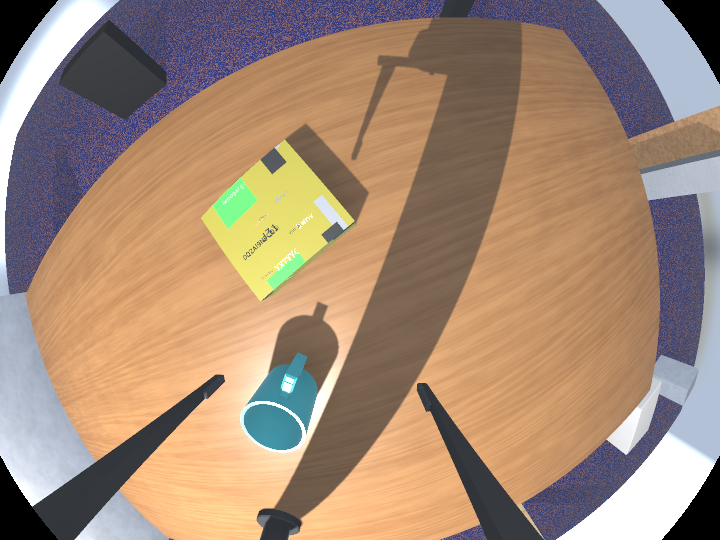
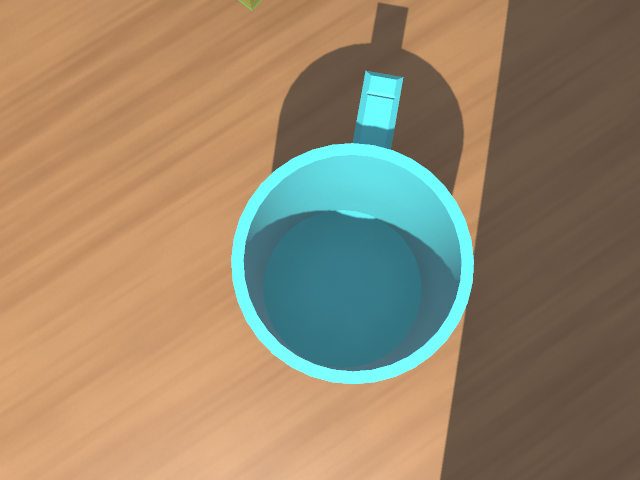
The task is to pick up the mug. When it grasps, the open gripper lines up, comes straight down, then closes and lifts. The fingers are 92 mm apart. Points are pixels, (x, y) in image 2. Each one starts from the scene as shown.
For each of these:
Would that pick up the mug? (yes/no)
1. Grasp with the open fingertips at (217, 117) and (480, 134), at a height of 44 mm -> yes
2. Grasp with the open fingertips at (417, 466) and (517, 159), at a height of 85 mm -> no
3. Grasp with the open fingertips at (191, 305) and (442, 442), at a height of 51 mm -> no
